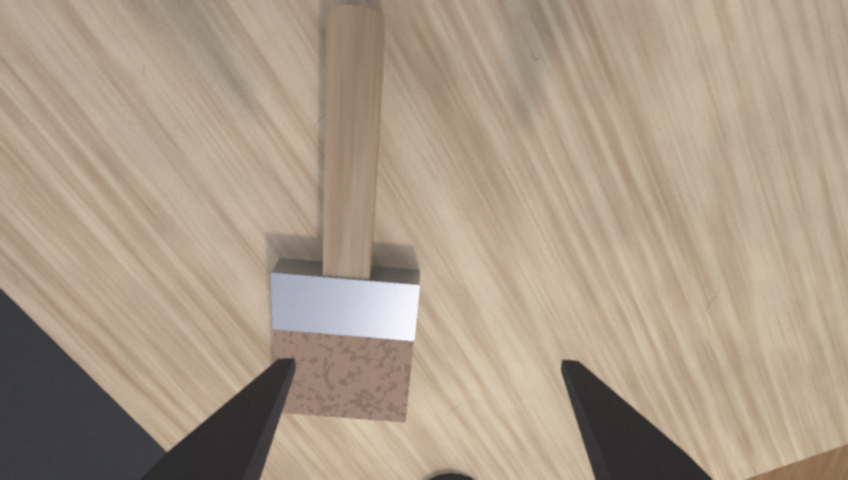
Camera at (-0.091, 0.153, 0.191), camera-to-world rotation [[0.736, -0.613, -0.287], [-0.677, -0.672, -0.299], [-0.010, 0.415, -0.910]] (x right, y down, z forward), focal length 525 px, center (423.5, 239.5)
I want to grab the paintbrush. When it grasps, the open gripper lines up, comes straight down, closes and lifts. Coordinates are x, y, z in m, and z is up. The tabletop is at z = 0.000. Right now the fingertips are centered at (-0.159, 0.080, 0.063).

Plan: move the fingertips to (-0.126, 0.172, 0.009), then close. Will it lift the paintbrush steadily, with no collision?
Yes.
